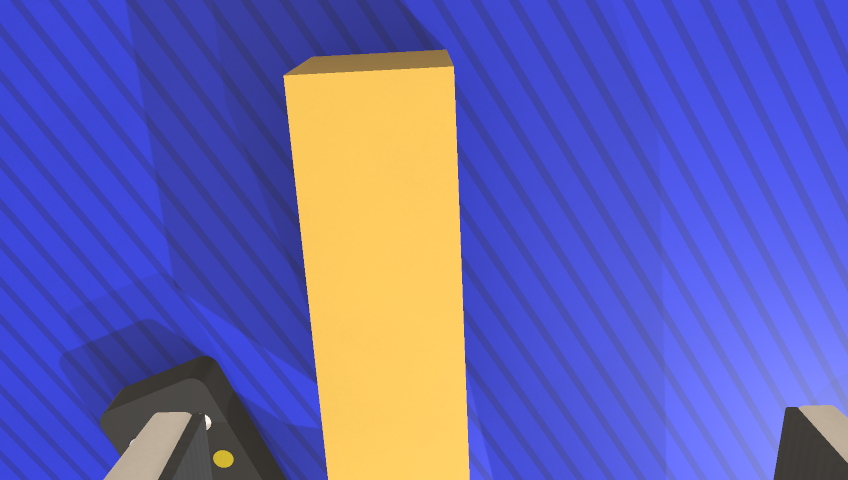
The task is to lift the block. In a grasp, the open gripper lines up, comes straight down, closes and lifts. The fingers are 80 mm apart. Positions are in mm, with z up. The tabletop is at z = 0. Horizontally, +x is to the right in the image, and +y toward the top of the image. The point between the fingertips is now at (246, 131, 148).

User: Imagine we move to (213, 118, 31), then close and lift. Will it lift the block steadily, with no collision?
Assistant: Yes.

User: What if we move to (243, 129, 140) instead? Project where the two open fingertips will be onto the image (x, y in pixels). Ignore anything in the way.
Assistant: (209, 461) and (731, 455)
